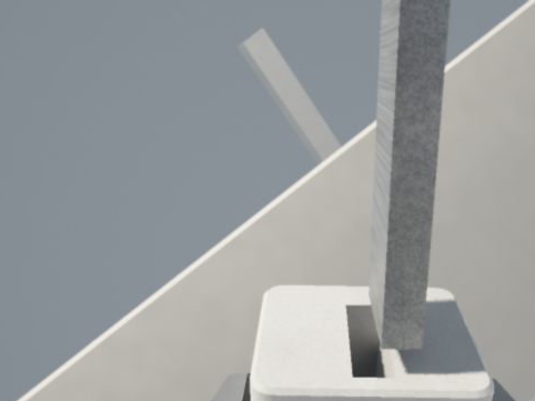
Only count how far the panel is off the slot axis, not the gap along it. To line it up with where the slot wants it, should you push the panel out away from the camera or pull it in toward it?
Pull in

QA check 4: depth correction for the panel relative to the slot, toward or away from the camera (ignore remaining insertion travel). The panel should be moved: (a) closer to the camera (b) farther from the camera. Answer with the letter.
a

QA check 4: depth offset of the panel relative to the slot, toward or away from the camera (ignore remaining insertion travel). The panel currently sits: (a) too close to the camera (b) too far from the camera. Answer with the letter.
b

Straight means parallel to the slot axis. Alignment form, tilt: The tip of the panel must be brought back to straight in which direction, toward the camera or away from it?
The tip must be brought back 7° away from the camera.

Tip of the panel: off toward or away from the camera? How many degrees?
Toward, 7°

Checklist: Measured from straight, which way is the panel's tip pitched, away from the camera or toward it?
The tip is pitched 7° toward the camera.

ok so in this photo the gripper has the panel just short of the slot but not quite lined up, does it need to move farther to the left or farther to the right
farther to the left

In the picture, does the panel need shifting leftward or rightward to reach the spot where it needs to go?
It needs shifting leftward.
